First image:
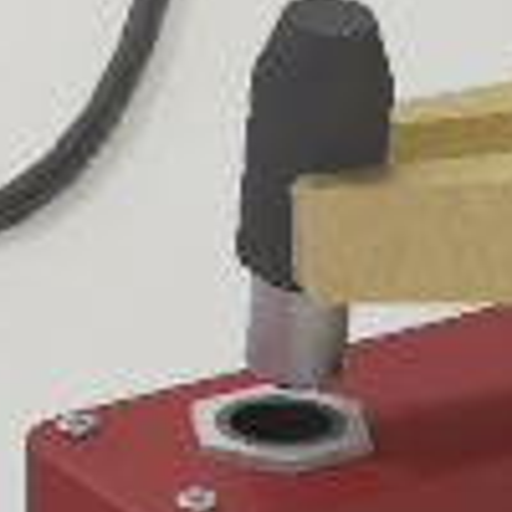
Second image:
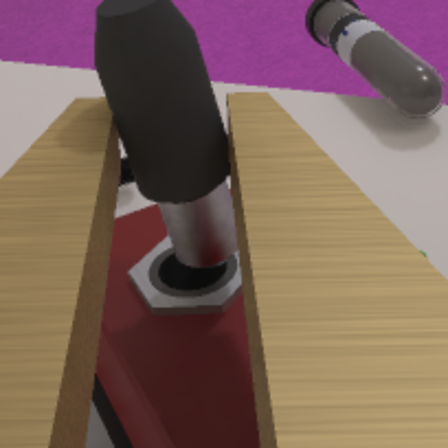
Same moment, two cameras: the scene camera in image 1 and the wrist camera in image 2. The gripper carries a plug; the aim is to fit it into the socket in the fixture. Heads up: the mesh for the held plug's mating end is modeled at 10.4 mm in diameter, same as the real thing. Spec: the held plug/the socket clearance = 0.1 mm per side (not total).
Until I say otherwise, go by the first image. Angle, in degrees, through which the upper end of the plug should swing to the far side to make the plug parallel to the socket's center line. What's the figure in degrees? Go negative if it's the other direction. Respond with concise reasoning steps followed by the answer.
If it were straight, the plug would be seen about 67° from end-on
It's seen about 60° from end-on
Its upper end leans 67 - 60 = 7° to the near side, so its tip points to the far side
=> 7
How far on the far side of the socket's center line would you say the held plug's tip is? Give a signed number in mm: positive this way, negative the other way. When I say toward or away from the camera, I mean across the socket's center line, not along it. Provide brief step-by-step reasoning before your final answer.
The first image: tip at (293, 373), socket at (280, 421)
The second image: tip at (211, 251), socket at (192, 268)
Let g be the gap along the axis, d the offset away from the first image's camera, and s the offset to the right in the first image
s ≈ 1.2 mm
In the first image it looks 5.0 mm out along the axis: 0.92 g + 0.4 d = 5.0
In the second image it looks 3.2 mm across the axis (right is positive): 0.96 d - 0.29 s = 3.2
Solving: g = 3.8 mm, d = 3.7 mm
=> 3.7
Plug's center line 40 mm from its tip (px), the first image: (328, 26)
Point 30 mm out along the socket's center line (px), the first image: (286, 148)
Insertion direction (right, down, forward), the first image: [0.01, 0.95, 0.31]
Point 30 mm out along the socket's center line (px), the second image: (162, 87)
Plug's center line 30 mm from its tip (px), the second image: (153, 74)
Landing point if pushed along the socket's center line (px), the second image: (215, 273)
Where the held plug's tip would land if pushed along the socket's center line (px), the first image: (292, 407)
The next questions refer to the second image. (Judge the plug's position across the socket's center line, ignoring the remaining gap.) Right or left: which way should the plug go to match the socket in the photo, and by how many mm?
Left, 3.2 mm
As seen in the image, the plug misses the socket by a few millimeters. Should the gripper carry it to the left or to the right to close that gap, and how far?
To the left, 3.2 mm
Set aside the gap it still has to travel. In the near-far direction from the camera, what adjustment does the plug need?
Move it farther from the camera.
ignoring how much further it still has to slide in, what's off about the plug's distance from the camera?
it's too close
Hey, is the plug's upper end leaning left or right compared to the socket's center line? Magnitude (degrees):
Left, 8 degrees
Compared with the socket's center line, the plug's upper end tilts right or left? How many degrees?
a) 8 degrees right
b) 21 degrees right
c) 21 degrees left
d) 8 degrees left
d
